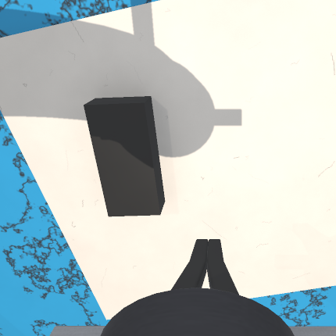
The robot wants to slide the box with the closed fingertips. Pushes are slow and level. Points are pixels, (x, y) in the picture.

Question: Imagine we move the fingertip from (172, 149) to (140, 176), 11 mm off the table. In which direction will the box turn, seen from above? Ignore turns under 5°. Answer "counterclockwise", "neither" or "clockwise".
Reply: clockwise
